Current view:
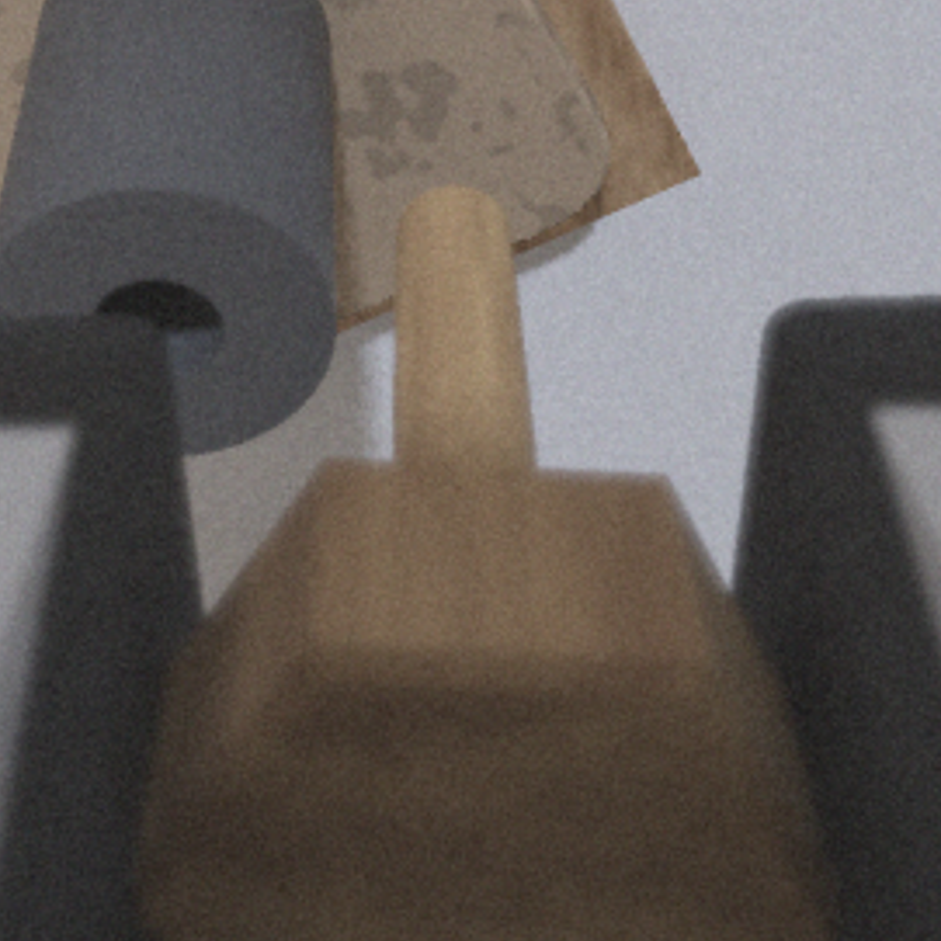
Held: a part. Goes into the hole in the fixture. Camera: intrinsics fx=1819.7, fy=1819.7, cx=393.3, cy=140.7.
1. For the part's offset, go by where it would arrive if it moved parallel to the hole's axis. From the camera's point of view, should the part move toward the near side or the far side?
Toward the far side.

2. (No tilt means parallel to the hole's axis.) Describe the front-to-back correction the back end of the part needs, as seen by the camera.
Leaning away from the camera

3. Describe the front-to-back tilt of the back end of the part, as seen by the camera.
Leaning toward the camera

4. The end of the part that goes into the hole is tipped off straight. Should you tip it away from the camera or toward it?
toward

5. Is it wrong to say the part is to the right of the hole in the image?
No

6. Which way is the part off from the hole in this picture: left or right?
right

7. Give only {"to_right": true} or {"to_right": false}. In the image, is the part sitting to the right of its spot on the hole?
{"to_right": true}

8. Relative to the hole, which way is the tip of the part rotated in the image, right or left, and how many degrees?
Right, 3 degrees

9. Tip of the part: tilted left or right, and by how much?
Right by 3°

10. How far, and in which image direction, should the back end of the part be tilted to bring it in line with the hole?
3° to the right
